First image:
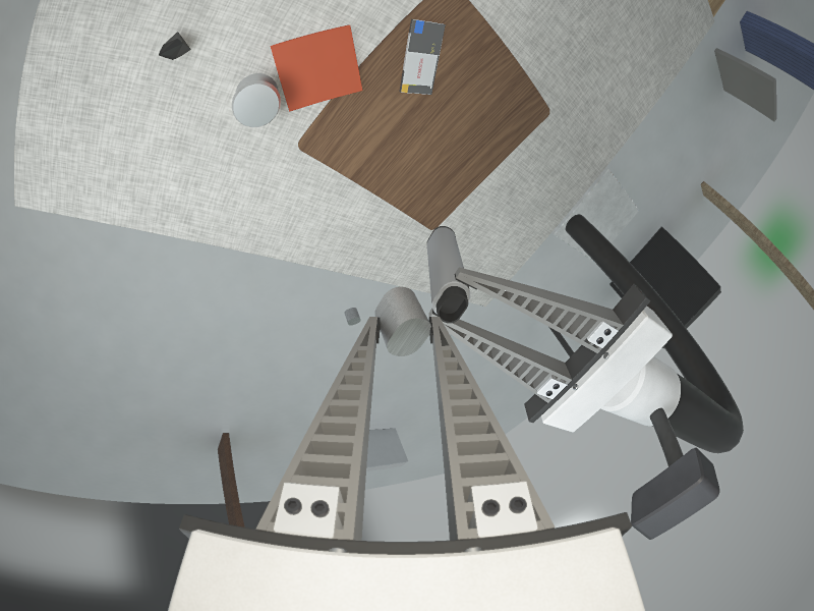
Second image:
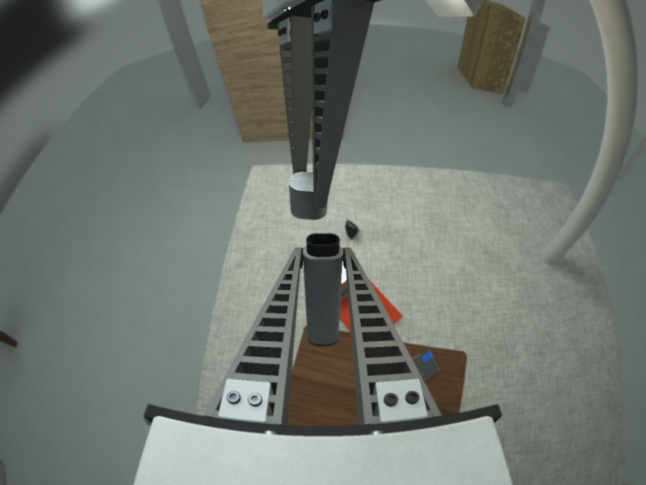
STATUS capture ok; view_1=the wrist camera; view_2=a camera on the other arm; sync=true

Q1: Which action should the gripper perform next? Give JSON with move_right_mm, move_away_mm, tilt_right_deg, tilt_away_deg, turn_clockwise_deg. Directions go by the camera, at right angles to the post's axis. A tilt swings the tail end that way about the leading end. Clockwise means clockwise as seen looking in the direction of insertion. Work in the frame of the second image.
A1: {"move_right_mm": 9.1, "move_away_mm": -31.7, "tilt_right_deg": -2, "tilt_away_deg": 19, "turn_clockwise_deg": -4}

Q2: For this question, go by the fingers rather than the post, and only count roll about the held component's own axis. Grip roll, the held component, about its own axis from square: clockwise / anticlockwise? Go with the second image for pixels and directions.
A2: Clockwise
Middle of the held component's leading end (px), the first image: (394, 305)
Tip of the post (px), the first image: (452, 308)
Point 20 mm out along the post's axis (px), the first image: (456, 330)
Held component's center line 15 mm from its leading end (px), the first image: (402, 323)
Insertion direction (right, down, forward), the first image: [0.01, -0.56, 0.83]
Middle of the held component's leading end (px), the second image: (308, 209)
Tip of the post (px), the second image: (323, 239)
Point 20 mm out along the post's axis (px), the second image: (323, 210)
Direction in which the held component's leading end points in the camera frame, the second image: [-0.04, 0.62, 0.79]
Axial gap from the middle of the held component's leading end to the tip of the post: 5 mm
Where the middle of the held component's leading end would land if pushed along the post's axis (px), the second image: (309, 215)
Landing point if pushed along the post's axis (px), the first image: (395, 300)
